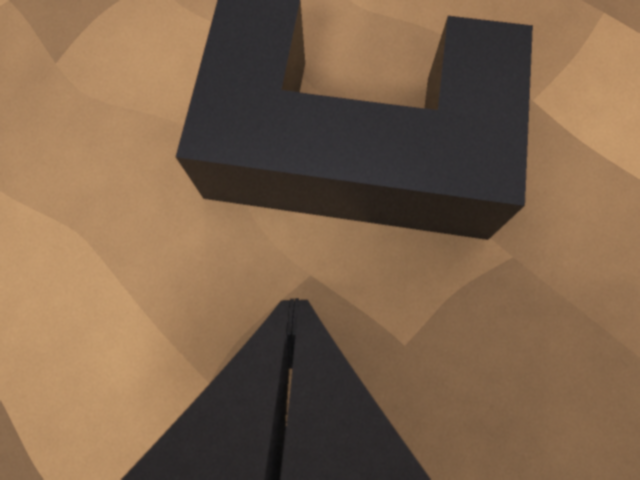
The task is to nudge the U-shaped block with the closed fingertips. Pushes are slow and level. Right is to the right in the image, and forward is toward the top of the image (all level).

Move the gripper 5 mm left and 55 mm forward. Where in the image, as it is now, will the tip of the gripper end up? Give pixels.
[284, 153]

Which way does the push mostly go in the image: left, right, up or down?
up

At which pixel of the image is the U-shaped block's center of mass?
[355, 130]

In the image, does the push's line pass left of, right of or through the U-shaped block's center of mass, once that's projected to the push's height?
Left of it

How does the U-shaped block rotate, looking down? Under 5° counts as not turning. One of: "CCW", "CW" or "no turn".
CW

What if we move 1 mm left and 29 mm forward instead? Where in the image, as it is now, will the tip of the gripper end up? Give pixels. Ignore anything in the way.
[293, 227]
